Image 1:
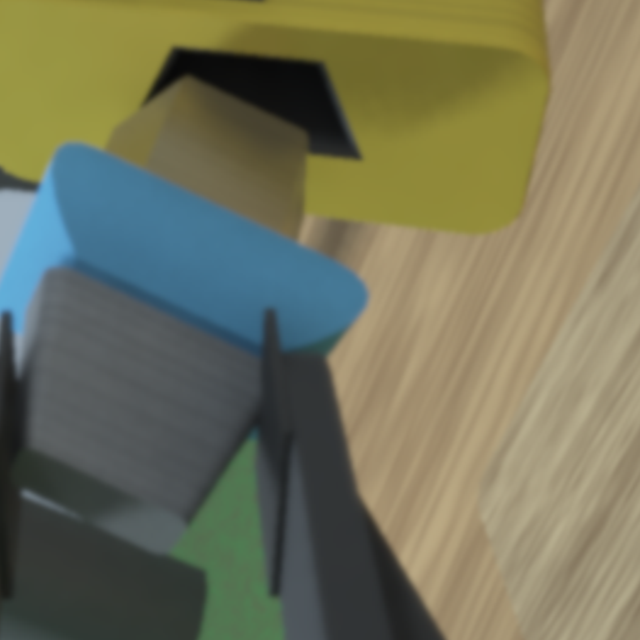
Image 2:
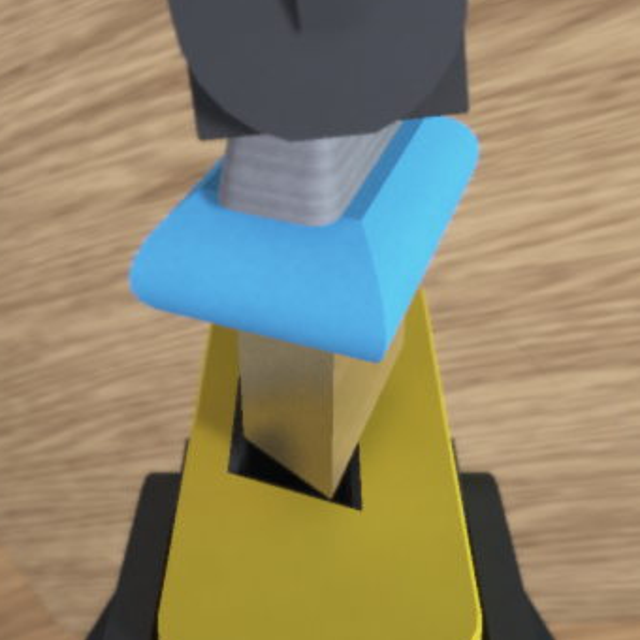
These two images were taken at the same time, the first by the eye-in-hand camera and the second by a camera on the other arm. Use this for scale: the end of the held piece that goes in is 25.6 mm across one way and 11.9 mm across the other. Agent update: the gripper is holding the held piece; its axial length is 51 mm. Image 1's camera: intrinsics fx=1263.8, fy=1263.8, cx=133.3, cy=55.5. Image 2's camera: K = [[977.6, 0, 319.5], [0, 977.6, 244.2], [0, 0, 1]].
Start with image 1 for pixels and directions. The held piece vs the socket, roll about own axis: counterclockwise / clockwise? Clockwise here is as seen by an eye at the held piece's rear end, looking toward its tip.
Clockwise

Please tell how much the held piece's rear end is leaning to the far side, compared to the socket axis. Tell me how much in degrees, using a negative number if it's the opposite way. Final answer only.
1

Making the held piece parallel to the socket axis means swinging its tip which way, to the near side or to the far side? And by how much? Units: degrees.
Far side, 1 degree

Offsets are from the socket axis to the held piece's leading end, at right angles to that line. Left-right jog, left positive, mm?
-1.1 mm

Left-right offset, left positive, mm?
1.1 mm

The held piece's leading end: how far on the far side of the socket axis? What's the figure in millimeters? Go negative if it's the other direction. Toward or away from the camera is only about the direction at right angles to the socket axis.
3.1

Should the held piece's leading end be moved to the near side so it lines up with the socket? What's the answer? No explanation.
Yes

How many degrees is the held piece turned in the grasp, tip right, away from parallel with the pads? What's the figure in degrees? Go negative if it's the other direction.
17

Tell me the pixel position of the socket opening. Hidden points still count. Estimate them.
(245, 101)

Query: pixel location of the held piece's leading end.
(228, 135)

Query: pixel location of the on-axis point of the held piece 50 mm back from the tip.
(100, 487)

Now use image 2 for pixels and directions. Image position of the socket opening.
(295, 420)

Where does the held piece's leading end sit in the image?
(320, 407)

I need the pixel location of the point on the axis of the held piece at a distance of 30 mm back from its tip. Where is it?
(321, 180)

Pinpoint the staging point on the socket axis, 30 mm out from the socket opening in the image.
(292, 188)

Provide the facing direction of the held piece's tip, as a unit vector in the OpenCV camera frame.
[0.00, 0.82, 0.57]

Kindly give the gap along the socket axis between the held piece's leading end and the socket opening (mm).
3.1 mm

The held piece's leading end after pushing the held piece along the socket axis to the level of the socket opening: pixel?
(320, 428)

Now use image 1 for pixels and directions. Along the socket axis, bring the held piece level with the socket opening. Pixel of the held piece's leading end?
(232, 118)

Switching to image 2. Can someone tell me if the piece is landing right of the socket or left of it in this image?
It's landing right of it.

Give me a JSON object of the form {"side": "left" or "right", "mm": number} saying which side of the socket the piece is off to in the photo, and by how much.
{"side": "right", "mm": 2.9}
